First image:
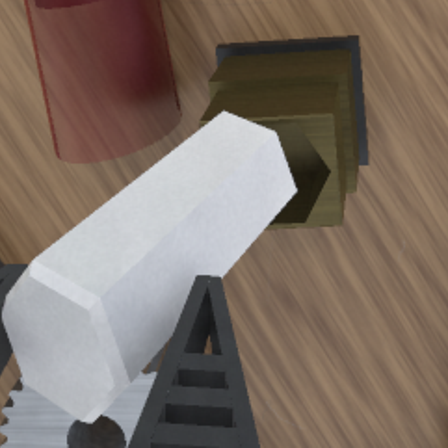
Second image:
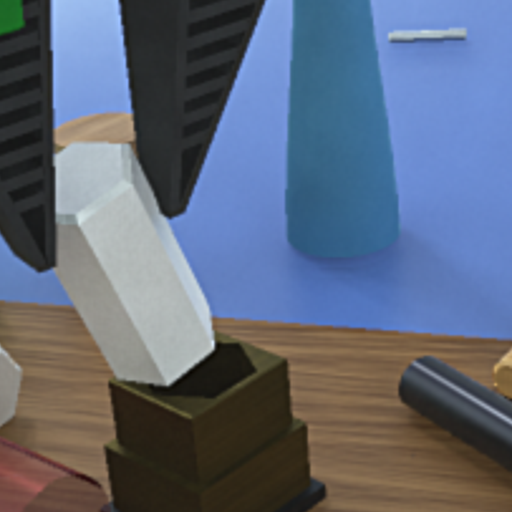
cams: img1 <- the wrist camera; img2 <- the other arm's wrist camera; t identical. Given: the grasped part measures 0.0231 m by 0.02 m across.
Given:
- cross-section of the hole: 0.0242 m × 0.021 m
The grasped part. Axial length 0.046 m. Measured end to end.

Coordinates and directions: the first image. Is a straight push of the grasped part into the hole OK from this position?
No. Tilt the grasped part's tail end 19 degrees to the right and 11 degrees toward the viewer, pivoting on its tip. Twist it 14 degrees anticlockwise, as seen from its tail end. Shift the grasped part 5.0 mm to the right and 3.2 mm away from the viewer. Then push it straight in.
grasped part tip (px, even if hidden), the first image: (247,164)
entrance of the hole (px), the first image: (270,174)
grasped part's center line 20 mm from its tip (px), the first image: (180,228)
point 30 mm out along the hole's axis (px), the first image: (238,277)
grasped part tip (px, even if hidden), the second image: (166,346)
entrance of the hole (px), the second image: (197,368)
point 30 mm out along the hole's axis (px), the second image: (182,230)
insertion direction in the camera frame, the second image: [0.10, 0.87, 0.48]
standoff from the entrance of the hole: 4.8 mm
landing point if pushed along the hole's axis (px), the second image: (168,367)
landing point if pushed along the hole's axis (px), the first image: (252,152)
